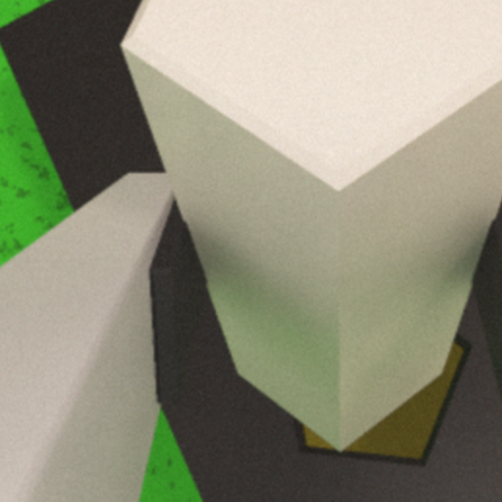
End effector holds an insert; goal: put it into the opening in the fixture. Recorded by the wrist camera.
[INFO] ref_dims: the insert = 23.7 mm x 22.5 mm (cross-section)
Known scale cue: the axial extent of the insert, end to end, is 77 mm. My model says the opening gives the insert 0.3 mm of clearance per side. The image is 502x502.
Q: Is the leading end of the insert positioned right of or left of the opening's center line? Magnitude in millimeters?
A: left, 1.5 mm
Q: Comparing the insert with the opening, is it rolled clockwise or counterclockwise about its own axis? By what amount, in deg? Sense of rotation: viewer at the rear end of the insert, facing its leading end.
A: clockwise, 29 degrees
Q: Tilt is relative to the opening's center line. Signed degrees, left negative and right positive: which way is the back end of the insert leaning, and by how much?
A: +8°
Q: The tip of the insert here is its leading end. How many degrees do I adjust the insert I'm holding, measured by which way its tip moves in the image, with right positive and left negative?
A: 8°
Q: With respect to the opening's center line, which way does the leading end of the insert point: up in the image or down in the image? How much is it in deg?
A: down, 2 degrees
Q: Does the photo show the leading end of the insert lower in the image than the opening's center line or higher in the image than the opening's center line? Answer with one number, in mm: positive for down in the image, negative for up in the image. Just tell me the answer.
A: 0.4
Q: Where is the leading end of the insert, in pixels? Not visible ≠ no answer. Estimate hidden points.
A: (339, 341)
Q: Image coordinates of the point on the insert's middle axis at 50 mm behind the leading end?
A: (338, 173)
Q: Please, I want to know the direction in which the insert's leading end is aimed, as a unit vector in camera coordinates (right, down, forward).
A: [0.02, 0.51, 0.86]
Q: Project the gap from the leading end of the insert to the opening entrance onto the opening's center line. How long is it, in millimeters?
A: Can't tell exactly when looking along the axis: about 9 to 25 mm. A side view would settle it.
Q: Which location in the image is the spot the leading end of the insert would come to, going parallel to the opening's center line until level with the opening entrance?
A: (358, 372)
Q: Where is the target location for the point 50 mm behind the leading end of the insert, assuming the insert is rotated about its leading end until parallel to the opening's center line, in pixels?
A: (250, 195)
